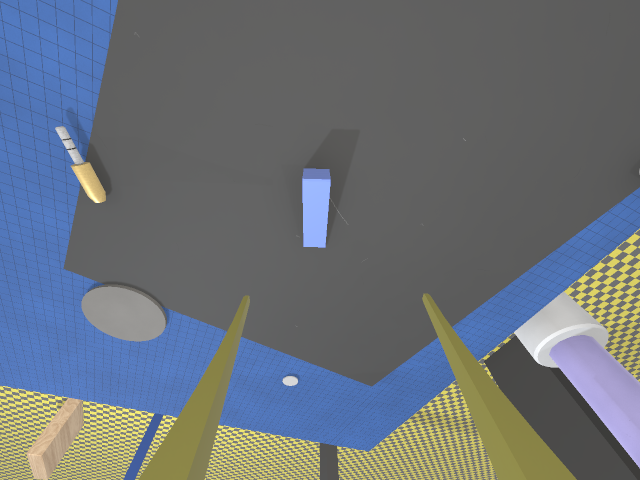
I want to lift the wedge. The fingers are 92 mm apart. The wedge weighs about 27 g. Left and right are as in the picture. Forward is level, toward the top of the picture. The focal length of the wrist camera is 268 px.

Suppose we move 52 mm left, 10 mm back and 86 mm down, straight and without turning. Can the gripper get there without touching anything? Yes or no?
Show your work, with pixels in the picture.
Path of the gripper's tip: (336, 297) to (266, 232)
Height above the table: 135 mm to 49 mm
Nothing is in the way.
Answer: Yes

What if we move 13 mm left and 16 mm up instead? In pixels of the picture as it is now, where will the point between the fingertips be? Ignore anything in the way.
(311, 320)

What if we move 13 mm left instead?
(312, 297)

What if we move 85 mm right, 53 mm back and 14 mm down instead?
(457, 339)

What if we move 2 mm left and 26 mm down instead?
(330, 266)
